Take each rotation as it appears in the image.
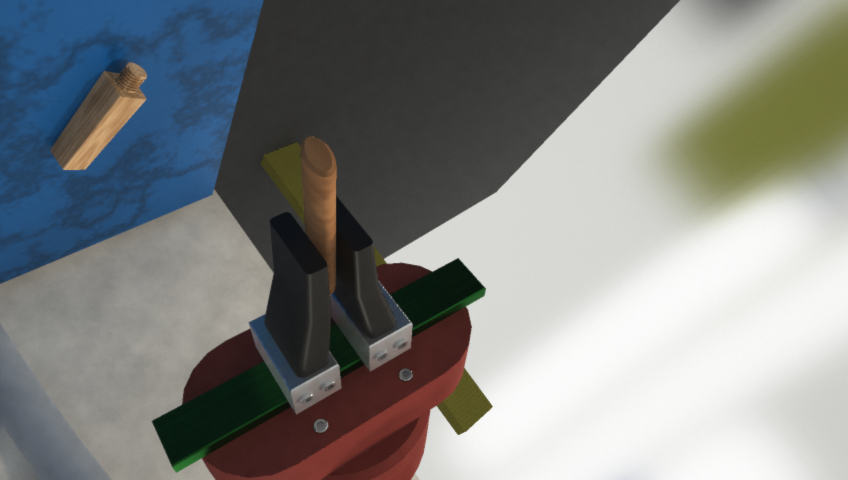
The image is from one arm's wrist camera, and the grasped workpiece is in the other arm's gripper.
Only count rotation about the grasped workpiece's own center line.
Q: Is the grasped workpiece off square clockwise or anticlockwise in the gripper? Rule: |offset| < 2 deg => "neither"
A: clockwise

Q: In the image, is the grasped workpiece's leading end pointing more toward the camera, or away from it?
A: toward

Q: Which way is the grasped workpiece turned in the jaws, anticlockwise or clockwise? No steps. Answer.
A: clockwise
